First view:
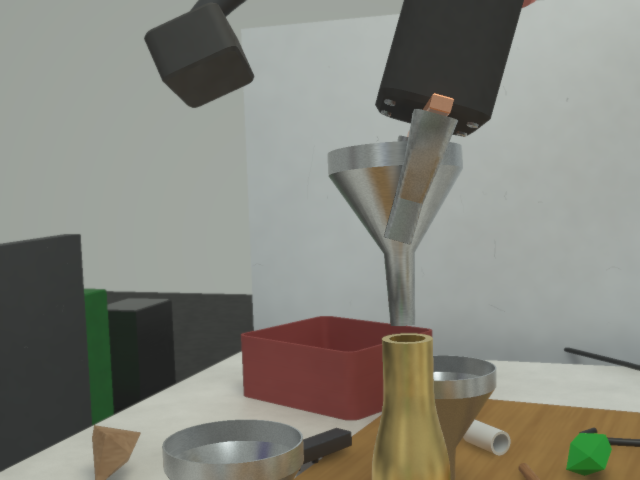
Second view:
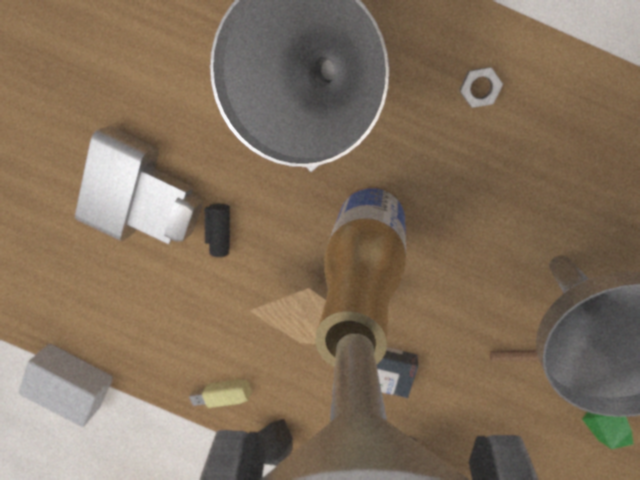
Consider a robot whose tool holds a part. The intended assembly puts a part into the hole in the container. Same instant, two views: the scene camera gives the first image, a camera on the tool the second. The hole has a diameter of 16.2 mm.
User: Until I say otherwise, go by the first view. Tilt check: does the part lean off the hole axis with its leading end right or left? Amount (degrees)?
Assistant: right, 1°

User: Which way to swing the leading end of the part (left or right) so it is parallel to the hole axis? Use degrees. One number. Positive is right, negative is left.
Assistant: -1

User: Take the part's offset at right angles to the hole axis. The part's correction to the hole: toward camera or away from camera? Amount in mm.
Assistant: Toward camera, 2 mm.

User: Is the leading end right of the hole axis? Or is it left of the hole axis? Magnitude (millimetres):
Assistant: left, 2 mm

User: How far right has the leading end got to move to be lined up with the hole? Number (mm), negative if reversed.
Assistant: 2

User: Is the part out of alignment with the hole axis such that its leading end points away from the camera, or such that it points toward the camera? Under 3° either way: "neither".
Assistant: toward
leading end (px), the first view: (402, 325)
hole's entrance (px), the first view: (407, 338)
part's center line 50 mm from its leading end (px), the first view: (397, 214)
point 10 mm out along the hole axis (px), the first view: (406, 316)
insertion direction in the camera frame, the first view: [0.04, 1.00, 0.09]
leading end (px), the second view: (354, 349)
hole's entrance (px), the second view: (350, 342)
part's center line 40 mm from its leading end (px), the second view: (360, 460)
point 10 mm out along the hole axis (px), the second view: (346, 362)
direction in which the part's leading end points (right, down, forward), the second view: [0.03, -0.36, 0.93]
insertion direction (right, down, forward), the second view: [0.15, -0.38, 0.91]
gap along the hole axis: 6 mm
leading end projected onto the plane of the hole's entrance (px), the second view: (356, 338)
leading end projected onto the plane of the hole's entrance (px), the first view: (403, 337)
